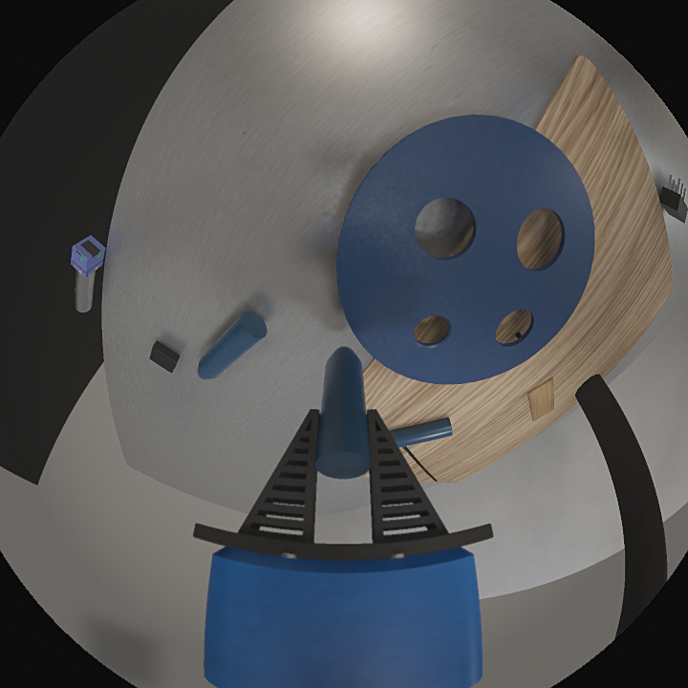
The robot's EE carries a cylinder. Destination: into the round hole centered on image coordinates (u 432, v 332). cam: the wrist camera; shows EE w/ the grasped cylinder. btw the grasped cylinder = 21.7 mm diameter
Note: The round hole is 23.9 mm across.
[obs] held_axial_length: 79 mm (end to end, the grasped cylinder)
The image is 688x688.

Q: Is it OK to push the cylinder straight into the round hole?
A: Not yet. Swing the cylinder's tail end 2° to the left and 10° further from the camera, pivoting on its tip. Shift the cylinder 58 mm to the right and 1 mm nearer to the camera. Then push it straight in.
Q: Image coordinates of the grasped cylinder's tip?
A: (344, 355)
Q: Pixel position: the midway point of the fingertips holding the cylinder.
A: (343, 414)
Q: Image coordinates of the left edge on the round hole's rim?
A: (414, 336)
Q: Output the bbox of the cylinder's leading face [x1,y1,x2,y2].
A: [333, 346, 354, 364]
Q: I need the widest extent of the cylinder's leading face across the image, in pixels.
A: 22 px
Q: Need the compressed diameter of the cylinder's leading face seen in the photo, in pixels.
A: 18 px
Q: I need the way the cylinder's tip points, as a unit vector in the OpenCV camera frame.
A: [0.01, -0.51, 0.86]
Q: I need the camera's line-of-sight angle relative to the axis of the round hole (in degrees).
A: 42°
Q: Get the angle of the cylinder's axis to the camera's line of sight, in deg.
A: 33°
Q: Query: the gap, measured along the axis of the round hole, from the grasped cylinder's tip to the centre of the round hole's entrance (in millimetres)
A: 3 mm
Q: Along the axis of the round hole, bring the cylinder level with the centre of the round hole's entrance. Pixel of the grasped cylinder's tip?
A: (344, 352)
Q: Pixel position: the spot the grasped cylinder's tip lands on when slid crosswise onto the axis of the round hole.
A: (433, 335)
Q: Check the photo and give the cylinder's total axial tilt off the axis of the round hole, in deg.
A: 10°
